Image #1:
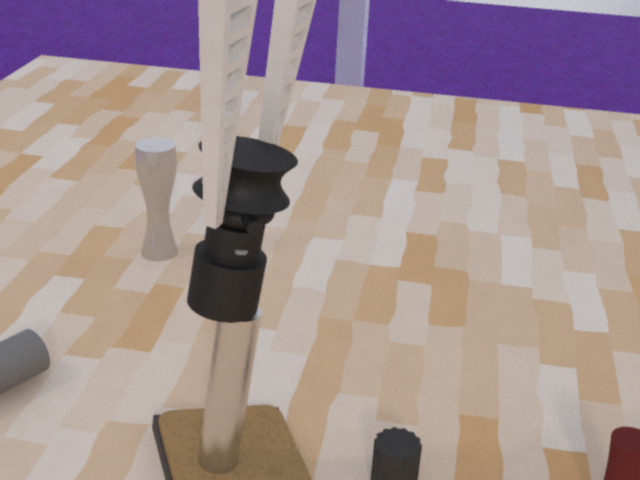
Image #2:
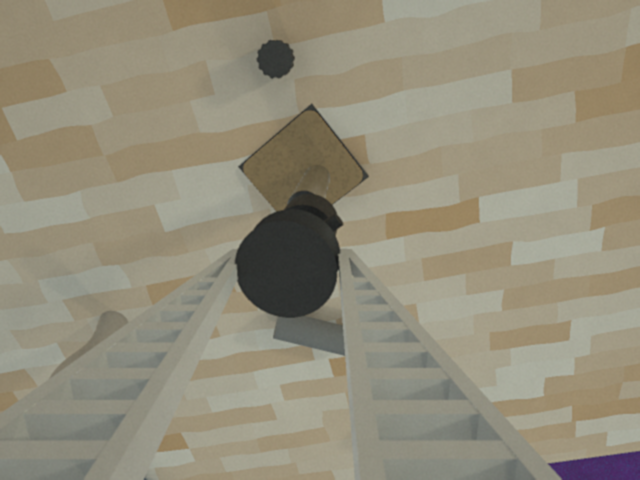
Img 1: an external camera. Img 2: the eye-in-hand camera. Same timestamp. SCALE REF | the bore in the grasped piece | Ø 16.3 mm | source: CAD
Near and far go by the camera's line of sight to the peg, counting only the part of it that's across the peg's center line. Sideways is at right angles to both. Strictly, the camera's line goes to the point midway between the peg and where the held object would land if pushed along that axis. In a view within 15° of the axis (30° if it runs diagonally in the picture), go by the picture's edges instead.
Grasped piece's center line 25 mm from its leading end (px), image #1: (233, 239)
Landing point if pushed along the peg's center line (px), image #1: (221, 308)
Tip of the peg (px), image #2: (304, 207)
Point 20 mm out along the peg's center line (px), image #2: (298, 221)
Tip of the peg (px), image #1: (239, 310)
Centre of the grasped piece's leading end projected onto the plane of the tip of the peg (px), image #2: (310, 220)
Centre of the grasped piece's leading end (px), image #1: (222, 305)
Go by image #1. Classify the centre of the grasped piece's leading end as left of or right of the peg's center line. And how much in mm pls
6.2 mm left
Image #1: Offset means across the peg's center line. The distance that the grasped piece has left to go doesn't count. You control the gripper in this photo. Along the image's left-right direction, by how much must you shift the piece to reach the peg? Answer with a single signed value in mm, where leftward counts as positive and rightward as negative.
-6.2 mm
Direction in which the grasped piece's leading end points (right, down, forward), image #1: [-0.19, 0.90, 0.39]
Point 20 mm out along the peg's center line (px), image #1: (247, 258)
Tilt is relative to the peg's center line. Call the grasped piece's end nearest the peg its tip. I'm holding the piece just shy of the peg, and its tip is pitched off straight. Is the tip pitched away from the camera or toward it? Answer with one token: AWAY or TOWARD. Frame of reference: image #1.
TOWARD
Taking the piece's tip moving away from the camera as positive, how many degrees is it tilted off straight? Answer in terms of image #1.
-1.7°
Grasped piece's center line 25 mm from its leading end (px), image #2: (301, 239)
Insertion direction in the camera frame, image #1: [-0.16, 0.89, 0.42]
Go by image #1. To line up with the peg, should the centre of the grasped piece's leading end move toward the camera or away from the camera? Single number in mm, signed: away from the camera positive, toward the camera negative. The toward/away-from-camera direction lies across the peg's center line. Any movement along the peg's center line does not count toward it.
0.5
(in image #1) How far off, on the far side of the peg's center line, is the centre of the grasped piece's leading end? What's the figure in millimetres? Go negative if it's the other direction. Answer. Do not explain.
-0.5
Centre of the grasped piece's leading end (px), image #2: (310, 221)
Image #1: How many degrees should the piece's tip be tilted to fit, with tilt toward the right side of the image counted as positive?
1.7°
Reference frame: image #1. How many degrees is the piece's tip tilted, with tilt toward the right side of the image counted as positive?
-1.7°
